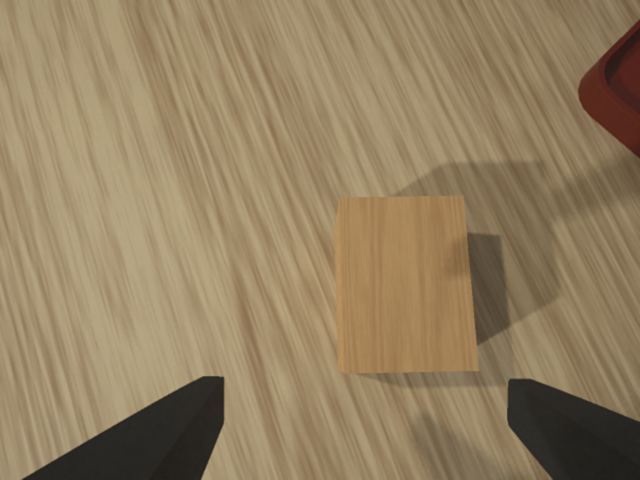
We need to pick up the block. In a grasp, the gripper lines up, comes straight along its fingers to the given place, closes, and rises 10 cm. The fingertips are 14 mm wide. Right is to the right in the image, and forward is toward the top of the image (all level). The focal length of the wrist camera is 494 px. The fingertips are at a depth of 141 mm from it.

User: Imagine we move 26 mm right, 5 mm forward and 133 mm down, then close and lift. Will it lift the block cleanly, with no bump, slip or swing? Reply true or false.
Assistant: true

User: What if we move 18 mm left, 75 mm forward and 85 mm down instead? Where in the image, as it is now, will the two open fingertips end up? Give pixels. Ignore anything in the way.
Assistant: [224, 222] and [391, 224]

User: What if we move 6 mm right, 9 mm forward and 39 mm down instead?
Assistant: [260, 363] and [480, 365]

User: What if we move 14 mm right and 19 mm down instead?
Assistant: [278, 393] and [529, 395]

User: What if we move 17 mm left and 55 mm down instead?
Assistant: [206, 386] and [411, 388]
